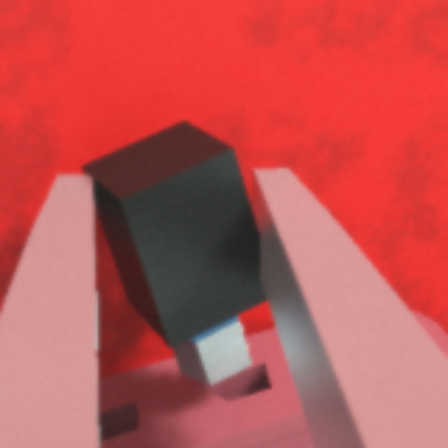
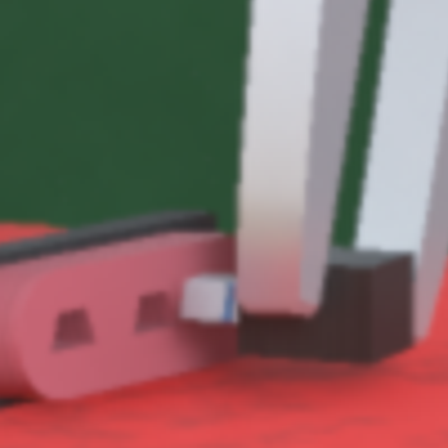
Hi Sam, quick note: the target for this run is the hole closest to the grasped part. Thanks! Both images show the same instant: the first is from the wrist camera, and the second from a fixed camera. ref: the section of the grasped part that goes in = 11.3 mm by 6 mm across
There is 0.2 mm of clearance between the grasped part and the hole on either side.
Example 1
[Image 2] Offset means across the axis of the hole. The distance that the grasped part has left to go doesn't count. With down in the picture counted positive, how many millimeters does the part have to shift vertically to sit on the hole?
3.1 mm
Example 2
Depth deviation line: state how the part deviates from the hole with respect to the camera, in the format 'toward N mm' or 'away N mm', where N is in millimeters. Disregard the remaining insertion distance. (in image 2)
away 3.3 mm
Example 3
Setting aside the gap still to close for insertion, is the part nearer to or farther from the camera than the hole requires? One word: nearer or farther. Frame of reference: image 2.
farther
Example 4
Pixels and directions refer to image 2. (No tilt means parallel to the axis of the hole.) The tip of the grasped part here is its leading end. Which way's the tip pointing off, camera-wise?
Toward the camera.
